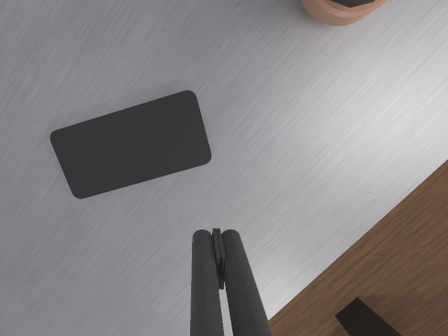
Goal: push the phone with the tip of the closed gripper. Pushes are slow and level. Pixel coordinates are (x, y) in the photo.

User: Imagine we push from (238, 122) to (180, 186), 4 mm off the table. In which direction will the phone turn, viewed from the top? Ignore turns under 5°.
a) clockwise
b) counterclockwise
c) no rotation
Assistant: a
